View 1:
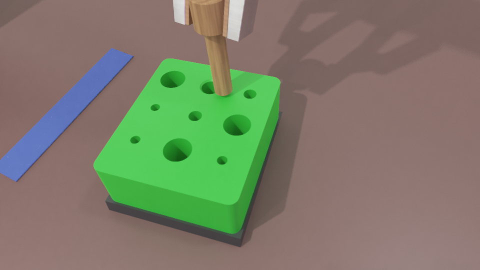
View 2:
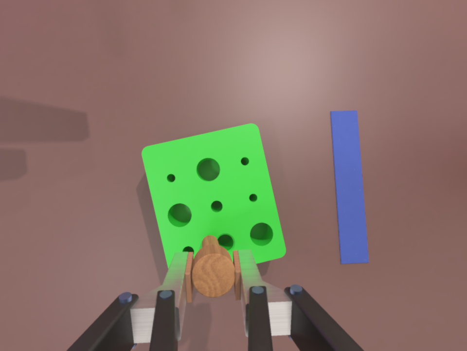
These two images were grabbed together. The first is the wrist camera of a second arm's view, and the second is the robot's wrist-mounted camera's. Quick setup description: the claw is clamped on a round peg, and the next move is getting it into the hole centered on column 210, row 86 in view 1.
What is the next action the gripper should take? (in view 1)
Tilt the round peg's back end 2.5 deg right, pivoting on its tip. Move the round peg 7.7 mm left and 6.7 mm farther from the camera. Then slide it straight in.
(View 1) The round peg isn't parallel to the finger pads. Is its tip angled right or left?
Right
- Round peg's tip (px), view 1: (223, 89)
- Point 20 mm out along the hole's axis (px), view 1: (207, 61)
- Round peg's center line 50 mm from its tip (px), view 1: (211, 16)
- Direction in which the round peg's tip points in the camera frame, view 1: [0.08, 0.66, 0.75]
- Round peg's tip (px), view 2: (210, 243)
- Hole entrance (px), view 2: (225, 243)
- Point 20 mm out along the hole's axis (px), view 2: (226, 250)
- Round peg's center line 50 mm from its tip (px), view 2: (212, 267)
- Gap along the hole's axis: 2.4 mm
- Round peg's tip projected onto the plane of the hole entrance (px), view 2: (210, 242)
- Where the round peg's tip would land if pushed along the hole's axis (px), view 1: (223, 92)
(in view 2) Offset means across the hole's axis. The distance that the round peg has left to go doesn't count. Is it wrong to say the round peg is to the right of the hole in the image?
Yes
